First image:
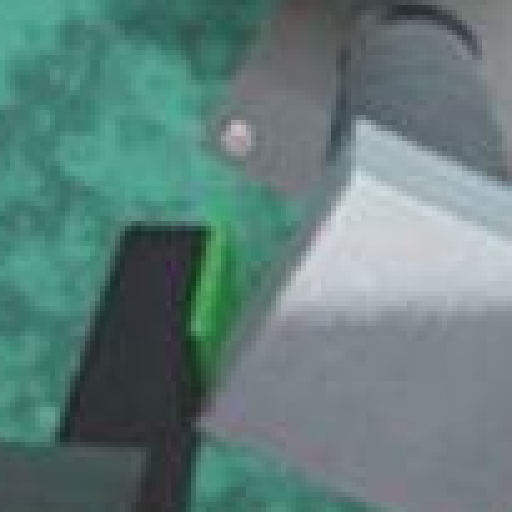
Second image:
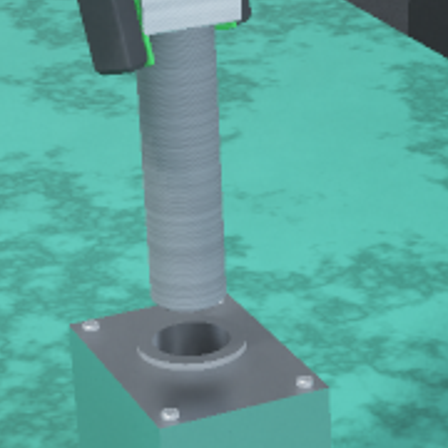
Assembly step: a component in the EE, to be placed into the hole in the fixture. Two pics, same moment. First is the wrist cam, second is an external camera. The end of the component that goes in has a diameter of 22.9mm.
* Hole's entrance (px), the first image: (409, 67)
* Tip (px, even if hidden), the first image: (411, 87)
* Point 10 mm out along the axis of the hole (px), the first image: (410, 81)
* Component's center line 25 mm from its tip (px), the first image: (413, 130)
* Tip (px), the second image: (188, 297)
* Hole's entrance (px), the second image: (191, 338)
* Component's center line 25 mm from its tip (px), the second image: (184, 220)
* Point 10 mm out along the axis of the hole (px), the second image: (189, 309)
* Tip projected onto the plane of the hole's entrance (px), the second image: (191, 339)
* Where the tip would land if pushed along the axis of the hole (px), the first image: (410, 67)
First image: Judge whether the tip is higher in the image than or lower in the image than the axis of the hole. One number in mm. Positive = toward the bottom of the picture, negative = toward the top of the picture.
0.0
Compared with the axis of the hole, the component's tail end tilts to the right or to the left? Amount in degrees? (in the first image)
0 degrees
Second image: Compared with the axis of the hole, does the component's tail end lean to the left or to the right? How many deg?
0 degrees
